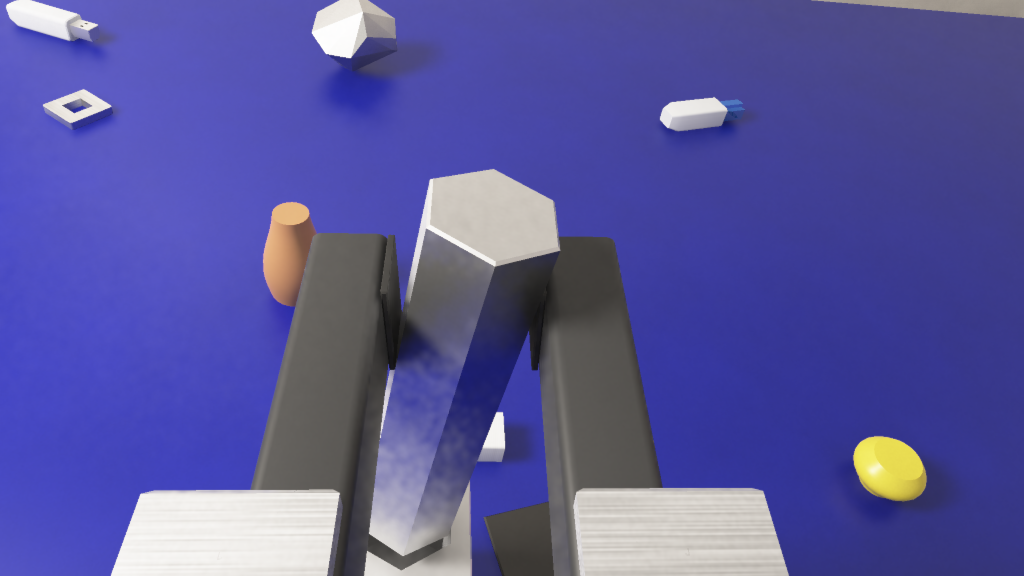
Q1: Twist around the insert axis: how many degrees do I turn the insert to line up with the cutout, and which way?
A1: 2°, counterclockwise

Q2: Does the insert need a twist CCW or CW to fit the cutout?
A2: It needs a 2° twist CCW.

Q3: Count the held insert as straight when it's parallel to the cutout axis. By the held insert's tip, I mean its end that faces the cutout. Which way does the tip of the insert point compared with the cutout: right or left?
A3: Left
